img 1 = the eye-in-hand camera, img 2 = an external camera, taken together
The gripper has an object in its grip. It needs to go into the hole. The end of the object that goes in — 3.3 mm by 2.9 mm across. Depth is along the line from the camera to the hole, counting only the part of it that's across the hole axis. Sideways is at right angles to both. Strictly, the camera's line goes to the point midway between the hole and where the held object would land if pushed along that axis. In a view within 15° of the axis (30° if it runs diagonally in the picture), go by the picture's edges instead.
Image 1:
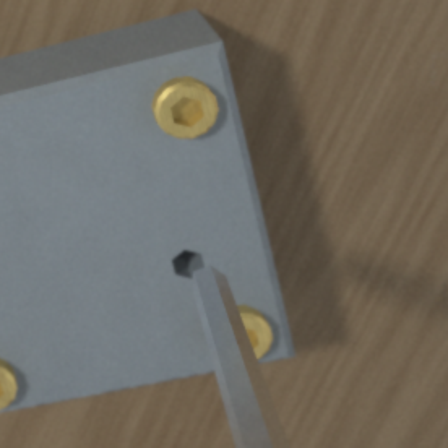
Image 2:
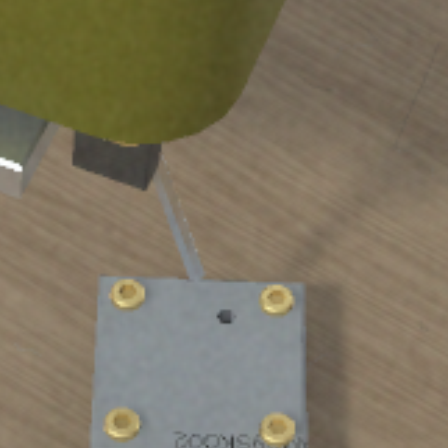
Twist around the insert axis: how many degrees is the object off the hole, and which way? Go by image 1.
18°, clockwise
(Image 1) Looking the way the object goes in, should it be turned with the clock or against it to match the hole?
Against it
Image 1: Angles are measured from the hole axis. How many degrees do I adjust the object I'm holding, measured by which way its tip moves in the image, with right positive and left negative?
-2°
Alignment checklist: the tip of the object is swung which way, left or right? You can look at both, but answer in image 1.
right
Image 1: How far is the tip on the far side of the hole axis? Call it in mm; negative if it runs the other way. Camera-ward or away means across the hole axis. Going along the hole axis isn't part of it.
-6.0
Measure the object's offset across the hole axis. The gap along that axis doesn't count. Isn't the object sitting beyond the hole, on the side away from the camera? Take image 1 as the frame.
No
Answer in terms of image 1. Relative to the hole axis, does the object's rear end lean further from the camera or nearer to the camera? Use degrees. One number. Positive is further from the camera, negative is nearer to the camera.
-14
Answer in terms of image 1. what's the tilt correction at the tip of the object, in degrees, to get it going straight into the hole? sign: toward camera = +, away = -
+14°
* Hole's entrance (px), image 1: (188, 264)
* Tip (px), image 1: (208, 281)
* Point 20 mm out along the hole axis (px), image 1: (240, 388)
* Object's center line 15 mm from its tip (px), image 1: (231, 351)
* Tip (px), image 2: (196, 273)
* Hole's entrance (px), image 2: (226, 316)
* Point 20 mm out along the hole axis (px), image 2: (232, 252)
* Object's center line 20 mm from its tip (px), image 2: (174, 213)
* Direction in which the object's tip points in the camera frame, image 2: [0.16, 0.49, 0.85]
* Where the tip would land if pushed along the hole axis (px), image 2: (193, 313)
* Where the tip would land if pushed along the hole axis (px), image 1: (178, 215)
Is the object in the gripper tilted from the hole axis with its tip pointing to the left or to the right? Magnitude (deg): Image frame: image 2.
Right, 13°
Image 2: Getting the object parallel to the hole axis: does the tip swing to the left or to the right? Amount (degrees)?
Left, 13°
